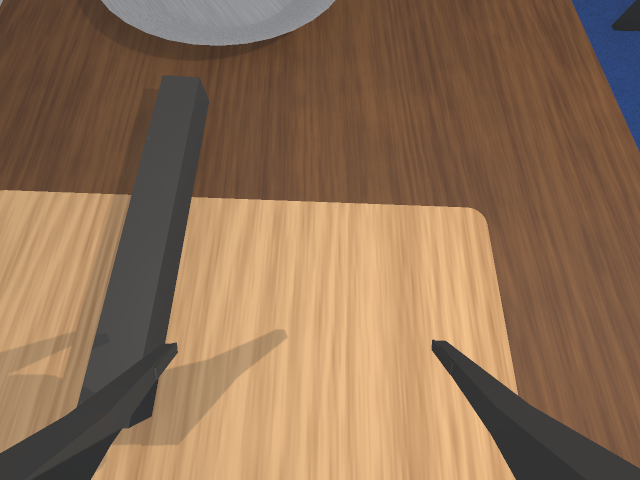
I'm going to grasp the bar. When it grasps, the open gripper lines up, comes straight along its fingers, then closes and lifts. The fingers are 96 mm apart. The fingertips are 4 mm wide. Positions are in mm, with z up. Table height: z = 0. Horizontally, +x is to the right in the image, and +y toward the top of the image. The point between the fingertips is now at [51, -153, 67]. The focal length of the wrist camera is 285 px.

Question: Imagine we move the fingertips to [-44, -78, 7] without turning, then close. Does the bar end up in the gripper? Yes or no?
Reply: Yes

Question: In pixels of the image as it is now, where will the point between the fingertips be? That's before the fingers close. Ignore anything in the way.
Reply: [162, 219]

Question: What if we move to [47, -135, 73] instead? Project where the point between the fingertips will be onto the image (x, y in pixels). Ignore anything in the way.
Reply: [298, 297]

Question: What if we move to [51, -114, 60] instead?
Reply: [308, 252]
